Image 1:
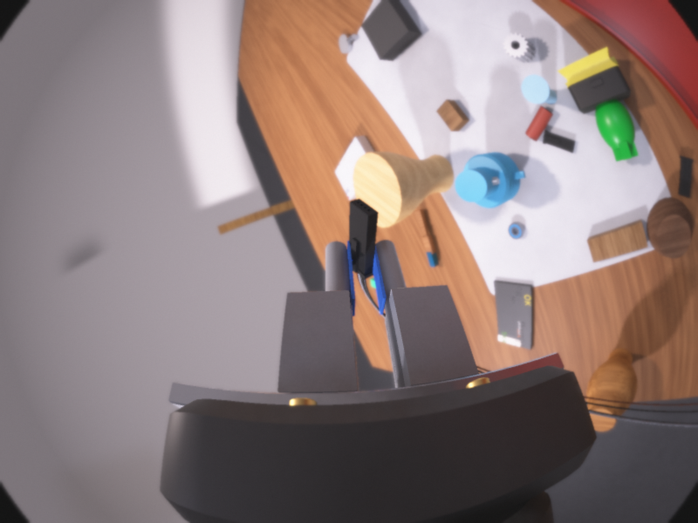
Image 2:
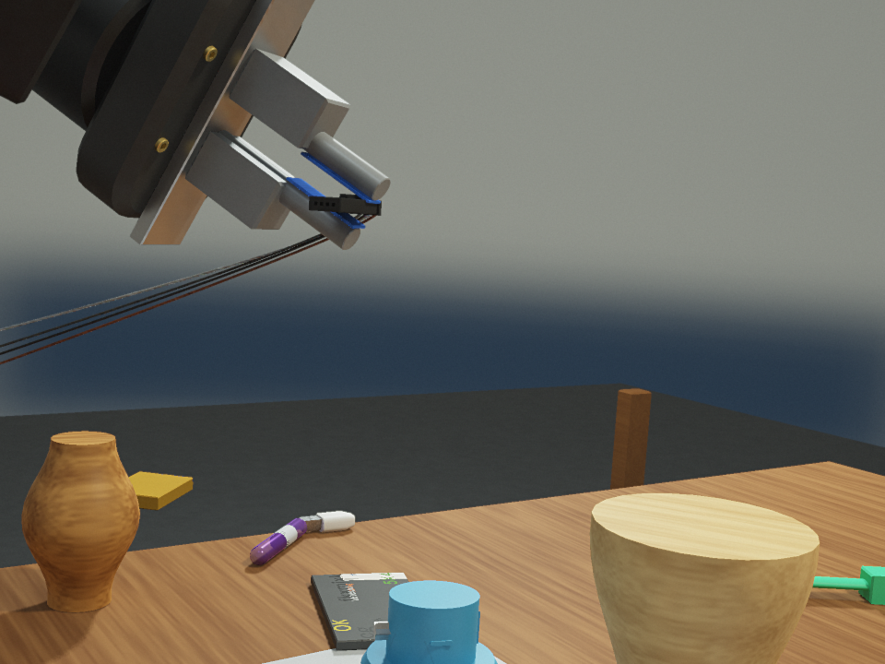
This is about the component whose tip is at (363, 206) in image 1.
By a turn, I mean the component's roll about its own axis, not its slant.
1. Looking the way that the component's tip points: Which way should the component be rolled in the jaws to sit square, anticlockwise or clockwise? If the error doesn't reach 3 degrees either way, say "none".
anticlockwise

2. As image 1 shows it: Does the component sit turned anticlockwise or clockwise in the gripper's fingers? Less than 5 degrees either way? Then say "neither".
anticlockwise

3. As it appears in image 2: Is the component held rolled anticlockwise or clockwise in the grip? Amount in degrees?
30 degrees anticlockwise
